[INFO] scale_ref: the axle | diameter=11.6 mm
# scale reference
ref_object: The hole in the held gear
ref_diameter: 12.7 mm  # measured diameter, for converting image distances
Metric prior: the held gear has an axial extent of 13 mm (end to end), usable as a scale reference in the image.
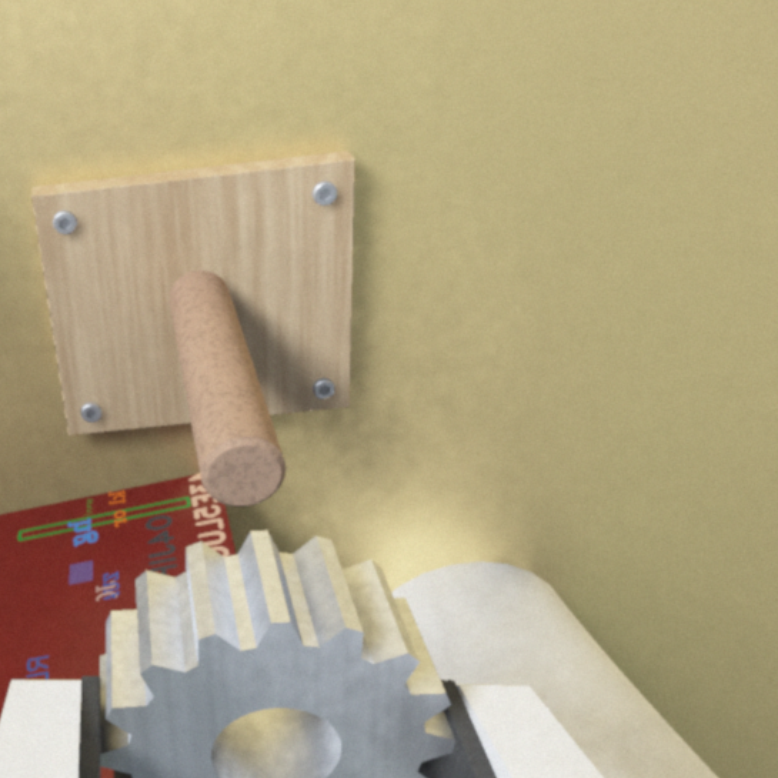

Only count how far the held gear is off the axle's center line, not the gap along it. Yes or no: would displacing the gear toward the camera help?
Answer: Yes
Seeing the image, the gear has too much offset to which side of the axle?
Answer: The left
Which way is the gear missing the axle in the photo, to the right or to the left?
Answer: It's missing it to the left.
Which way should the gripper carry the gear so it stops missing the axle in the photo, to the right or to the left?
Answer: It should carry it to the right.
